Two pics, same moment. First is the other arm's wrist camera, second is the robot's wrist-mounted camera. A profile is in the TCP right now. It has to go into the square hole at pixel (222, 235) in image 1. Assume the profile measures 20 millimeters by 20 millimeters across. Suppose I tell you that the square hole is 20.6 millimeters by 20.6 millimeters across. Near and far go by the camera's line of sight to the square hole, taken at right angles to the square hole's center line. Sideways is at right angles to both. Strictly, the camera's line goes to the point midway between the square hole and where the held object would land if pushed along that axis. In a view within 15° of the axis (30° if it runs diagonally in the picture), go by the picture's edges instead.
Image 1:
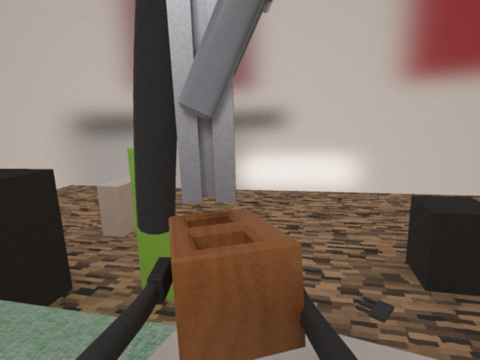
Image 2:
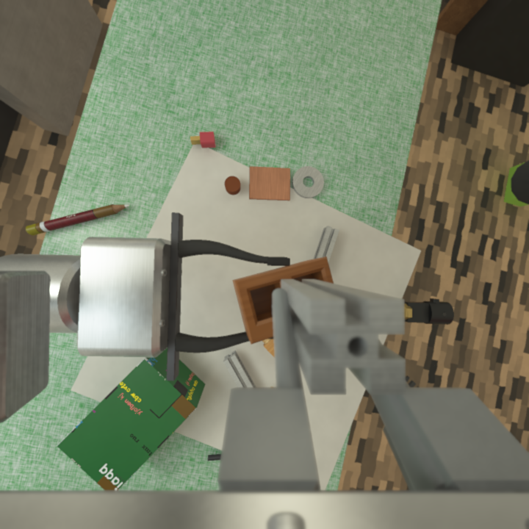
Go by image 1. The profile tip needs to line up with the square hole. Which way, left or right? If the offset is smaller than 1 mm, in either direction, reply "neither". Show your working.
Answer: Tip at (211, 194), square hole at (222, 235)
Gap along the axis ≈ 13.7 mm
Pushed straight in, it lands at (213, 226)
Its miss has a component of 8.6 px left
Scale that way ≈ 2.57 px/mm
Offset = 8.6 / 2.57 = 3.3 mm
Answer: Right
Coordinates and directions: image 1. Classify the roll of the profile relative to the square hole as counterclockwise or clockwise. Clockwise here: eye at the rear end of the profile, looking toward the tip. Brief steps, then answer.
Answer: Across its tip, its midline runs from (187, 194) to (235, 193)
Matched to the square hole, that would run from (186, 196) to (235, 191)
So it's rolled about 15° clockwise
Answer: Clockwise
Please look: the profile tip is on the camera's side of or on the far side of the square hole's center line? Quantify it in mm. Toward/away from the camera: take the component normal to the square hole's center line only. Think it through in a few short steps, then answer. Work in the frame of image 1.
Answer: Image 1: tip at (211, 194), square hole at (222, 235)
Image 2: tip at (297, 296), square hole at (269, 302)
Let g be the gap along the axis, d the offset away from image 1's camera, and s the offset to the right in image 1
s ≈ -3.3 mm
In image 1 it looks 17.1 mm out along the axis: 0.96 g + 0.27 d = 17.1
In image 2 it looks 13.2 mm out along the axis: 0.24 g + 0.8 d + 0.55 s = 13.2
Solving: g = 13.7 mm, d = 14.7 mm
Answer: Far side, 14.7 mm
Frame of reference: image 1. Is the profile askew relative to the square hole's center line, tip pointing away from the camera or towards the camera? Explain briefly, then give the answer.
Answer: If it were straight, the profile would be seen about 82° from end-on
It's seen about 71° from end-on
Its rear end leans 82 - 71 = 11° towards the camera, so its tip points away from the camera
Answer: Away
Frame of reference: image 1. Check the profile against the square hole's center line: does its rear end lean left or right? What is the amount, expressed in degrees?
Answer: Right, 1°
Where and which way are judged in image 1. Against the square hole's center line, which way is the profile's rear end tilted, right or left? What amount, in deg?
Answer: Right, 1°
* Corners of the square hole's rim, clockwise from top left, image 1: (192, 232), (242, 226), (258, 239), (197, 248)
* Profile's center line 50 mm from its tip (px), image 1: (204, 63)
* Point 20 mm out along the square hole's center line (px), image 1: (219, 181)
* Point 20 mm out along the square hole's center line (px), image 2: (277, 306)
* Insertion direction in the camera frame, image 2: [-0.19, 0.07, 0.98]
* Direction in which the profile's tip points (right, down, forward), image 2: [0.00, 0.03, 1.00]
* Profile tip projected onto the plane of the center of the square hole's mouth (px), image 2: (290, 294)
